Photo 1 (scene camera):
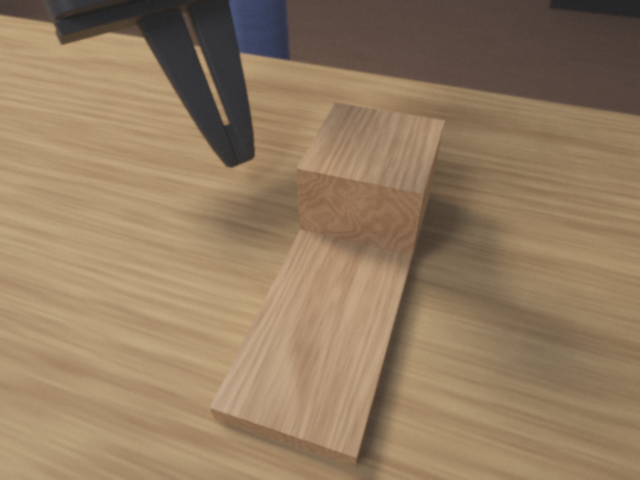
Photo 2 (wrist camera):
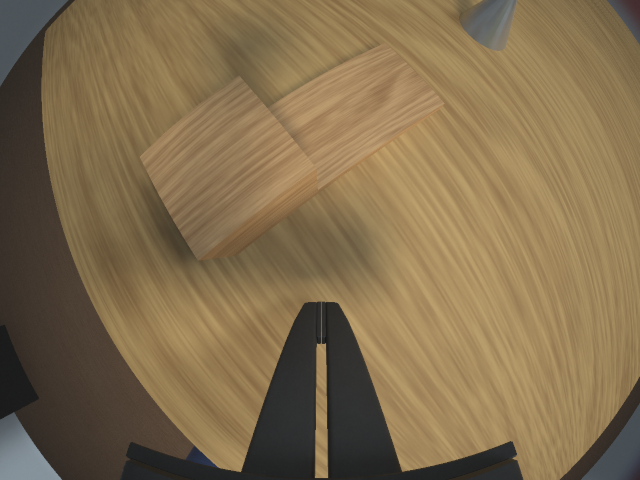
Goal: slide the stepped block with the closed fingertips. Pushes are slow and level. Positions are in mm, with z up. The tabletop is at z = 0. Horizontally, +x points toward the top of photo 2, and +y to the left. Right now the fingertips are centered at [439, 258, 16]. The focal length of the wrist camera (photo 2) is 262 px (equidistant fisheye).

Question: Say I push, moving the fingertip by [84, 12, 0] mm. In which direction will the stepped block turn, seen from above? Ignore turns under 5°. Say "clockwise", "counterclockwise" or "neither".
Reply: counterclockwise
